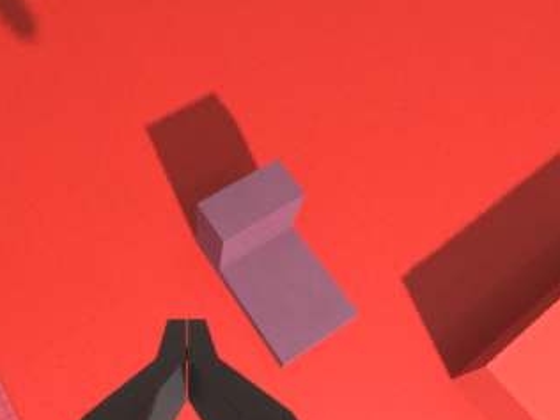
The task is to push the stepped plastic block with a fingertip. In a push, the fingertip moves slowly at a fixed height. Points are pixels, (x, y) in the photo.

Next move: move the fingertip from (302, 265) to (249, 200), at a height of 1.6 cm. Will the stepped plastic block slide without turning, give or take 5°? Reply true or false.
false
